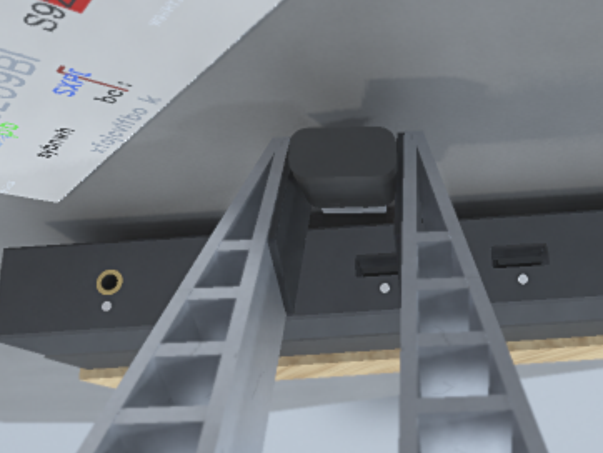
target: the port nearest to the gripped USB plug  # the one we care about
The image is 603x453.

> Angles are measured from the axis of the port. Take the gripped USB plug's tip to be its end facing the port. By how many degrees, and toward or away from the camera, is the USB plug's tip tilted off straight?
8 degrees, away from the camera.
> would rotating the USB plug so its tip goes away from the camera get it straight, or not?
no
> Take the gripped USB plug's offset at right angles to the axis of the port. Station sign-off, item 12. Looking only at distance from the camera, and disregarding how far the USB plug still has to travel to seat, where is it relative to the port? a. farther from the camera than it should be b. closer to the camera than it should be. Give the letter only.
a
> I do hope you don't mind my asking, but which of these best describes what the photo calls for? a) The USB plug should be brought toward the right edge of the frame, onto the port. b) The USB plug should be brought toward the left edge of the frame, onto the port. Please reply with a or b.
a
